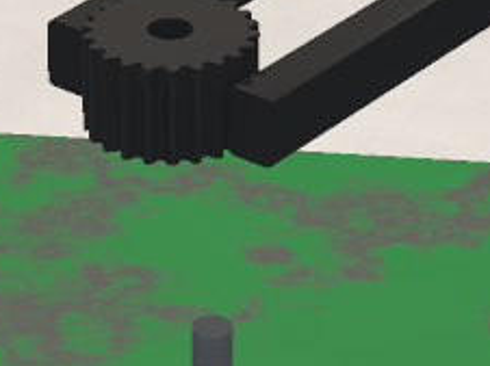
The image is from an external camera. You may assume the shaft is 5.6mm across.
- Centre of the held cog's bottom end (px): (170, 122)
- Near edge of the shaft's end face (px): (212, 337)
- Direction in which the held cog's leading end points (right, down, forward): [0.04, 0.87, 0.50]
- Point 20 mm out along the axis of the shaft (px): (213, 198)
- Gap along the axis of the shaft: 29.6 mm
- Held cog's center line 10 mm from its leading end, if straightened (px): (170, 54)
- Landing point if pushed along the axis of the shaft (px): (169, 312)
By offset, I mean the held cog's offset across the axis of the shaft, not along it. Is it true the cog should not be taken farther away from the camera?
Yes
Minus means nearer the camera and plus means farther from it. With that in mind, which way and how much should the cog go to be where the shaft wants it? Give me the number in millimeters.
-3.2 mm
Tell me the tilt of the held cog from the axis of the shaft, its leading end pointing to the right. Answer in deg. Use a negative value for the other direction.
0
